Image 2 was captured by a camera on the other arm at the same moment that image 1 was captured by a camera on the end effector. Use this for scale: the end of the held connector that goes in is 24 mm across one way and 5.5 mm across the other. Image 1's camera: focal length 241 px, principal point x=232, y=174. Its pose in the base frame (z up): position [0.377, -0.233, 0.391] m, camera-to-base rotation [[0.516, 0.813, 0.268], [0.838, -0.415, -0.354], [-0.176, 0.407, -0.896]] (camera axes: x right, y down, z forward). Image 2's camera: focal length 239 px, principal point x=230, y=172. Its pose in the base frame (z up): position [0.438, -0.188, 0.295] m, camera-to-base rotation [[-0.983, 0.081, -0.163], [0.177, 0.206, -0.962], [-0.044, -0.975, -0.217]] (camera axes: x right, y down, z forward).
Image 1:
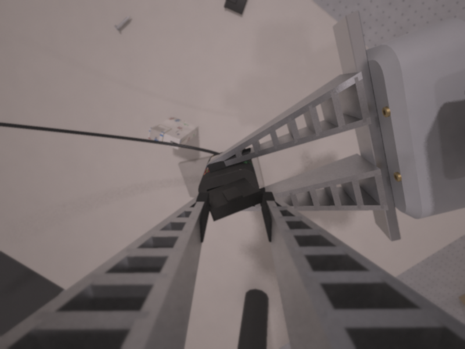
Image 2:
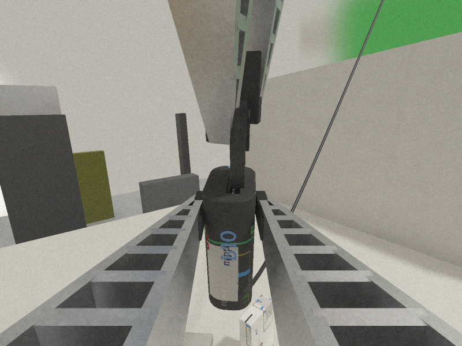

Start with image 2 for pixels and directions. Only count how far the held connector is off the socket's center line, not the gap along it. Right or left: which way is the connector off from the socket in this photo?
It's off to the right.
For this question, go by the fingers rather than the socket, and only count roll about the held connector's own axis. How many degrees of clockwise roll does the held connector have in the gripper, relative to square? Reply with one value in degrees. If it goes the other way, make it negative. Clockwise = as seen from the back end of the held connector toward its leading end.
-16.5
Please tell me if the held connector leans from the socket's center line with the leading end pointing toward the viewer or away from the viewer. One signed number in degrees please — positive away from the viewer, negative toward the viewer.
14.0
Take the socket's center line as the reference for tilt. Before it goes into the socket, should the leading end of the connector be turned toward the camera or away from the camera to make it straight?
toward
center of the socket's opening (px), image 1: x=227, y=188
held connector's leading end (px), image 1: x=226, y=189
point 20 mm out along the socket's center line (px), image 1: x=226, y=203
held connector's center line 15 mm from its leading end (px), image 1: x=232, y=197
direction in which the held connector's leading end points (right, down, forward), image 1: [-0.22, -0.24, 0.94]
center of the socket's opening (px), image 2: x=234, y=180
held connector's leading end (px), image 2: x=238, y=170
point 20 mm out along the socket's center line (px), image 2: x=234, y=135
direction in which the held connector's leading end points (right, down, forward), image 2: [0.02, 0.79, 0.61]
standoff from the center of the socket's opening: 5 mm
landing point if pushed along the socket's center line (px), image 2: x=238, y=180
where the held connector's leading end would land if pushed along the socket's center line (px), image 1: x=226, y=185
